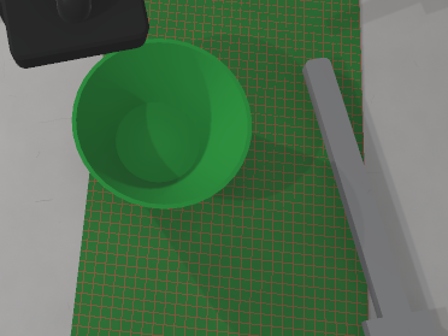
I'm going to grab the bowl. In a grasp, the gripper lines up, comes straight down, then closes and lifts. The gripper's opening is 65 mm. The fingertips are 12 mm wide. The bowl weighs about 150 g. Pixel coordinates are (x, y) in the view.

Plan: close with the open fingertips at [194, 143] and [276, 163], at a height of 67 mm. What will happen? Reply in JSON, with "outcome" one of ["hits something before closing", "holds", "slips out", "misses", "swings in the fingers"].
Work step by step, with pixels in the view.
Way in: clear.
Between the pads: nothing. They close 7 mm short of it.
Answer: {"outcome": "misses"}
